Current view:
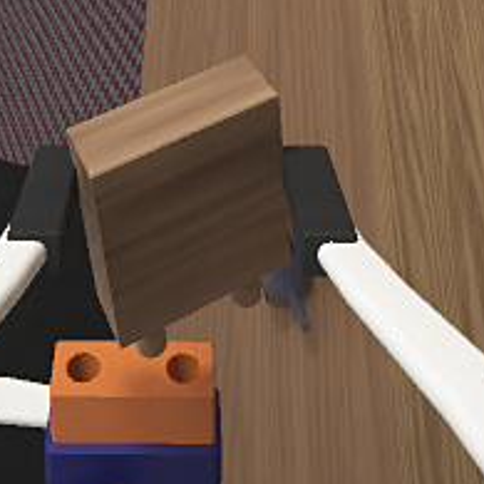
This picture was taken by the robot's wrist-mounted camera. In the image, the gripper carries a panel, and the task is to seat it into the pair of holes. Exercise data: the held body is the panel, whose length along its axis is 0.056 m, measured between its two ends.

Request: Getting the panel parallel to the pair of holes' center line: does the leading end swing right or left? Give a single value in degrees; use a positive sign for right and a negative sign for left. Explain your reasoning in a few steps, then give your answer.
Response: Leading end at (200, 319)
50 mm back along its center line: (176, 134)
If it were straight, that would be at (200, 104)
The difference has a component of 25.8 px left
At about 5.36 px/mm, that's 25.8 / 5.36 = 4.8 mm
Its back end leans asin(4.8 / 50) = 6° that way, so its leading end points right
So: -6

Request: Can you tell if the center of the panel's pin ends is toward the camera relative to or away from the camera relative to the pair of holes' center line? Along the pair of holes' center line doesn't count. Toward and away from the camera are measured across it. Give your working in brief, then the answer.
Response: Leading end at (200, 319), pair of holes at (133, 366)
Gap along the axis ≈ 19.3 mm
Pushed straight in, it lands at (200, 396)
Its miss has a component of 30.2 px toward the camera
Scale that way ≈ 4.34 px/mm
Offset = 30.2 / 4.34 = 7.0 mm
So: Toward

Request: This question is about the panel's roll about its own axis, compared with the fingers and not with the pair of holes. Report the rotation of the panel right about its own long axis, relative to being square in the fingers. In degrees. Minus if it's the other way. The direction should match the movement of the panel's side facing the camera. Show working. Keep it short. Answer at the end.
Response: Across its leading end, its midline runs from (138, 352) to (259, 289)
Square in the fingers, that would run from (133, 323) to (267, 316)
So it's rolled about 25° right
So: 25

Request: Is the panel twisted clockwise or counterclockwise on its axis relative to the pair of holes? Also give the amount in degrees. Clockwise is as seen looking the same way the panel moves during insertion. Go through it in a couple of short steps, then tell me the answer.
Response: Across its leading end, its midline runs from (138, 352) to (259, 289)
Matched to the pair of holes, that would run from (133, 324) to (267, 315)
So it's rolled about 25° counterclockwise
So: Counterclockwise, 25°

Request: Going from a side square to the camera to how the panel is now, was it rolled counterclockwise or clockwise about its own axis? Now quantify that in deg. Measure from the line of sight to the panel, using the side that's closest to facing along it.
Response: Counterclockwise, 19°

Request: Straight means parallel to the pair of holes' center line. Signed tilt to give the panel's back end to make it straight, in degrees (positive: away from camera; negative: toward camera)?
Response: +9°

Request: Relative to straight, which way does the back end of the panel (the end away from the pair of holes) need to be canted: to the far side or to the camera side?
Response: Far side
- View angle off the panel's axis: 35°
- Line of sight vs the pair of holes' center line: 42°
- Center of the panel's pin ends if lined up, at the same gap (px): (132, 292)
